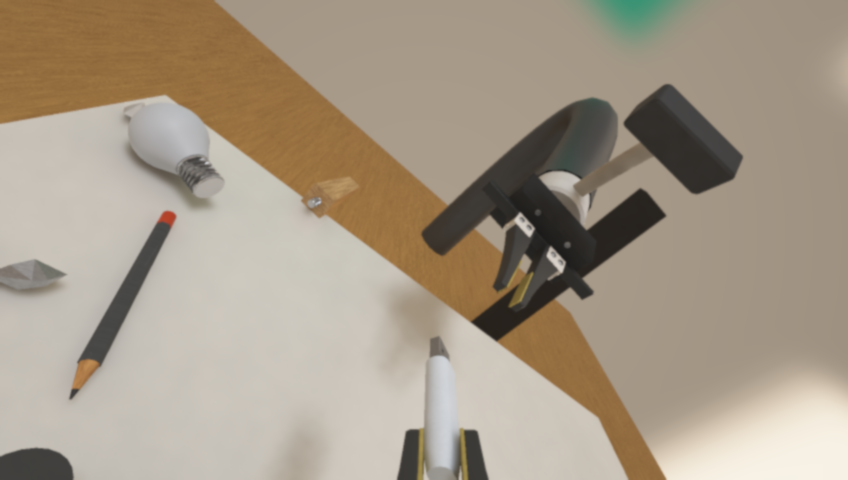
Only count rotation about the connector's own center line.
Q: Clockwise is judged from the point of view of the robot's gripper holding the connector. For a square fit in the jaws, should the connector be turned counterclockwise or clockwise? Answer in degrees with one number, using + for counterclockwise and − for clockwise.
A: -20.8
